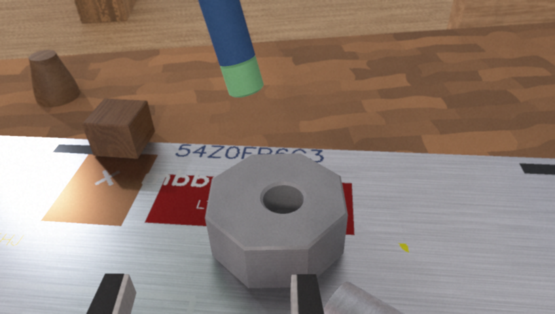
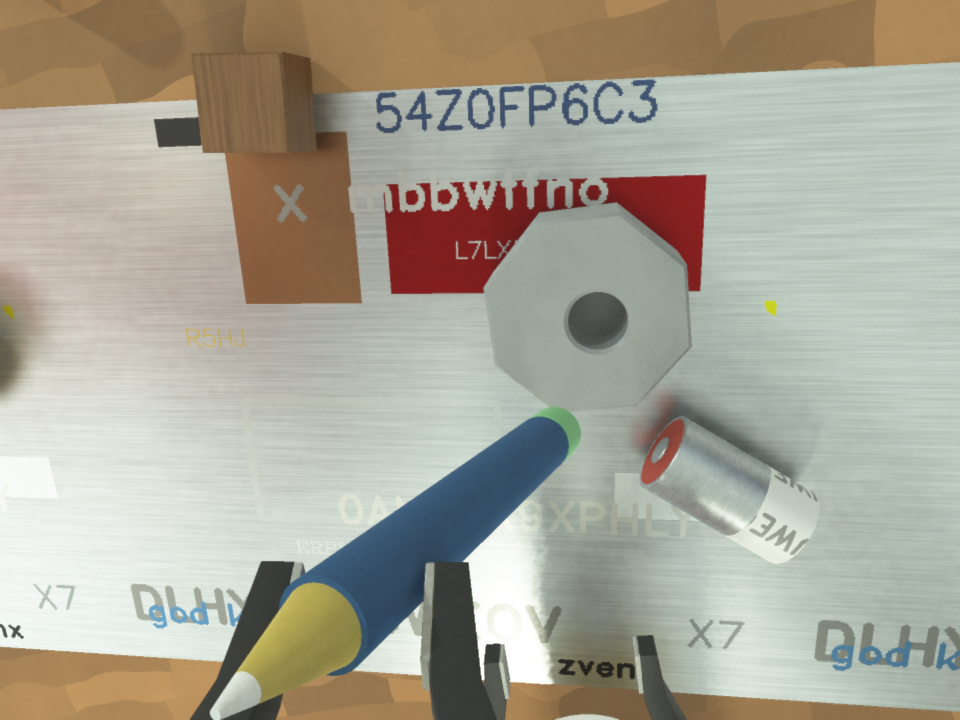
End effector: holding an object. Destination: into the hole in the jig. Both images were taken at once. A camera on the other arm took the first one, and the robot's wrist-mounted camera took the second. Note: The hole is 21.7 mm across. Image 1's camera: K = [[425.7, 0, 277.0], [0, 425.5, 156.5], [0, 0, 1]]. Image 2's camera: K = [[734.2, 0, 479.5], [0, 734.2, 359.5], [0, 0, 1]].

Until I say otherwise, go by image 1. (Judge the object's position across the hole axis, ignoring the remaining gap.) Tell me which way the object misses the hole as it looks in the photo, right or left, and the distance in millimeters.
Left, 14 millimeters
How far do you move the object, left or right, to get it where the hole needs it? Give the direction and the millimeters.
14 mm right
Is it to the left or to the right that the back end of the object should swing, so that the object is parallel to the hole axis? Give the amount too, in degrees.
Right, 13 deg
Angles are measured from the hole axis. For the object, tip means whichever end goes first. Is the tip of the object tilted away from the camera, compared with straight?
No
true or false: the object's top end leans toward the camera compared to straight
false
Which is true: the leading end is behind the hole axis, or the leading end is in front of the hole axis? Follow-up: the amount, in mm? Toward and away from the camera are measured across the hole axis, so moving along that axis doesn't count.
In front, 11 mm
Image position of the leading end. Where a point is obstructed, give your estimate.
(247, 91)
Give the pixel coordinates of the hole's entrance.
(283, 196)
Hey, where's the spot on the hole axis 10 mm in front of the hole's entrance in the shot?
(282, 182)
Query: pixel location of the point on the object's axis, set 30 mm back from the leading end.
(224, 16)
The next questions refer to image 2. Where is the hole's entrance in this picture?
(597, 322)
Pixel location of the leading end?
(556, 431)
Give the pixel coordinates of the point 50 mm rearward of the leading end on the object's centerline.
(490, 485)
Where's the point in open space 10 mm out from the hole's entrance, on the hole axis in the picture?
(598, 329)
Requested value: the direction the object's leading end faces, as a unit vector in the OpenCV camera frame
[0.38, -0.15, 0.91]
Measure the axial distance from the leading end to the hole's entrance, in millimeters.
71 mm
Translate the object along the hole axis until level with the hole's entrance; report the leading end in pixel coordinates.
(564, 355)
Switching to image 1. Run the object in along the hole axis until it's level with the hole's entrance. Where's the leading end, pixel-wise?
(257, 213)
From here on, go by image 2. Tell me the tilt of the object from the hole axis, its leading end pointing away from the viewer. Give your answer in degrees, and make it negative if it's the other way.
9
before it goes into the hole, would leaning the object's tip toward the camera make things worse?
no
